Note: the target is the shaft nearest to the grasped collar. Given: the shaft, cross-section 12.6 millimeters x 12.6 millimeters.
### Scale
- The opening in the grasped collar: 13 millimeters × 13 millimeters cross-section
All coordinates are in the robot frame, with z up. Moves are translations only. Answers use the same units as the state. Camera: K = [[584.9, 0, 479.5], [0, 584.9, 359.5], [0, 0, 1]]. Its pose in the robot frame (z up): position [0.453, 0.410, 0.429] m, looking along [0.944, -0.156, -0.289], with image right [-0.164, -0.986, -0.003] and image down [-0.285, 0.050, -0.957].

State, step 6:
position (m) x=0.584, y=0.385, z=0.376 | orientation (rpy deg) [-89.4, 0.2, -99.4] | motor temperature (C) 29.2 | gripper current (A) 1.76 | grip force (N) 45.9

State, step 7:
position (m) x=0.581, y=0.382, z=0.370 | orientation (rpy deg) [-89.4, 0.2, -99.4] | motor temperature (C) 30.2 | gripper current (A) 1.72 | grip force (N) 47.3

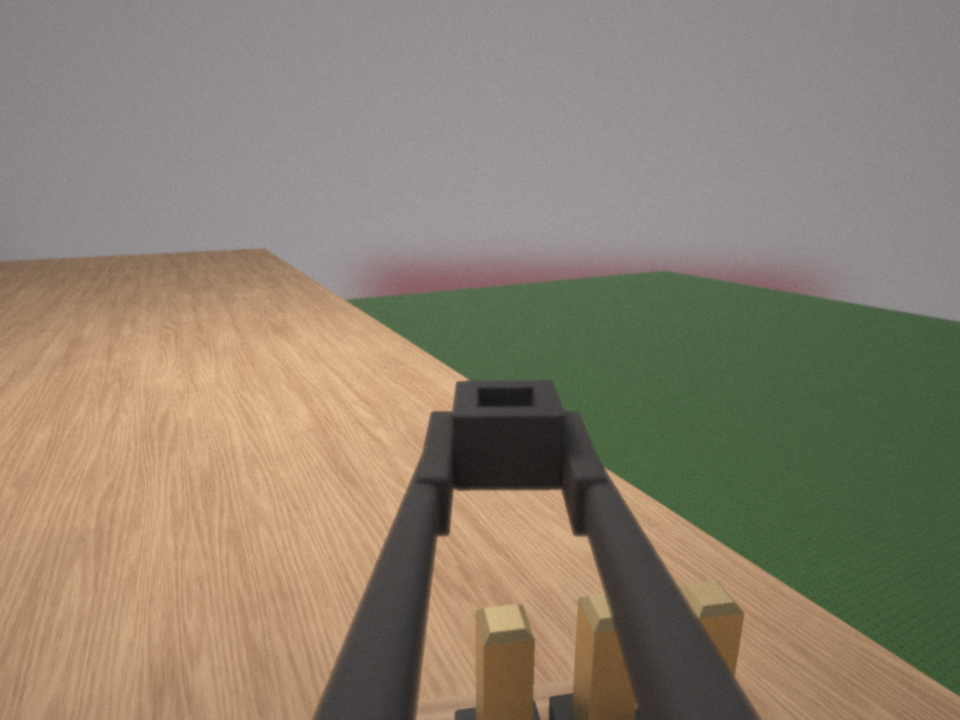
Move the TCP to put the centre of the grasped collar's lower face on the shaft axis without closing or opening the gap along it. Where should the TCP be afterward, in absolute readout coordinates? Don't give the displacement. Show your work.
Now at x=0.581, y=0.382, z=0.370
Move by x=-0.002, y=0.001, z=0.000
x: 0.581 - 0.002 = 0.579
y: 0.382 + 0.001 = 0.383
z: 0.370 + 0.000 = 0.370
So: x=0.579, y=0.383, z=0.370

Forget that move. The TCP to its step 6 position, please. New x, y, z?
x=0.584, y=0.385, z=0.376

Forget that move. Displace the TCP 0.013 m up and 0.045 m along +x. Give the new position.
x=0.626, y=0.382, z=0.383
